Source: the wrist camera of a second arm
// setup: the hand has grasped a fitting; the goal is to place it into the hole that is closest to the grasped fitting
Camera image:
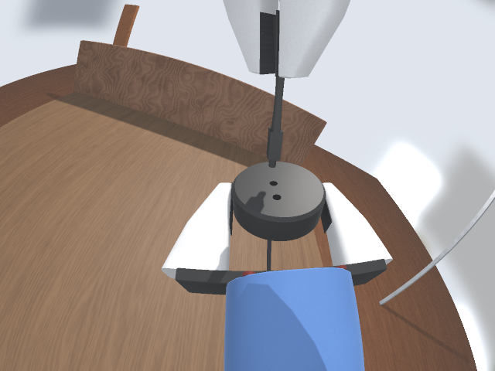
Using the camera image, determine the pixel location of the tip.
[272, 166]
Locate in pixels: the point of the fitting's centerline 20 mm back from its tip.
[275, 130]
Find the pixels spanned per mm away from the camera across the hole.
1.1
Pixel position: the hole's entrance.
[273, 183]
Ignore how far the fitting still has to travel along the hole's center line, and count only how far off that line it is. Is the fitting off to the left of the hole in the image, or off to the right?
It's off to the left.
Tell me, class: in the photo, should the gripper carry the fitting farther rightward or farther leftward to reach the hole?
It should carry it farther rightward.
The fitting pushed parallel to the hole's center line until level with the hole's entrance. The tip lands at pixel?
[271, 180]
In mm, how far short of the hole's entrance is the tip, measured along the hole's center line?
9.6 mm
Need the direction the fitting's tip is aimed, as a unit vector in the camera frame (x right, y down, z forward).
[-0.03, 0.82, 0.58]
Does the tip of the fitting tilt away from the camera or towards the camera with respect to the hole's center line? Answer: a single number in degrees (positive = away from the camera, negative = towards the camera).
-2.6
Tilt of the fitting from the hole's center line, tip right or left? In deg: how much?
2.0° left
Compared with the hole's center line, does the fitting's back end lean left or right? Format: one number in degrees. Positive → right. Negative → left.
2.0
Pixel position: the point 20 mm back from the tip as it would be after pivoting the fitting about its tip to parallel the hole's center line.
[274, 131]
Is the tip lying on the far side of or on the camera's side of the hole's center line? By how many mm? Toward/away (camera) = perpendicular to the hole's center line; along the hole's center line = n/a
2.3 mm to the far side
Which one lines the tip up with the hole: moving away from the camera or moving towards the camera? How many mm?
2.3 mm towards
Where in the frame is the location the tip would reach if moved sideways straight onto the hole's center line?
[274, 168]
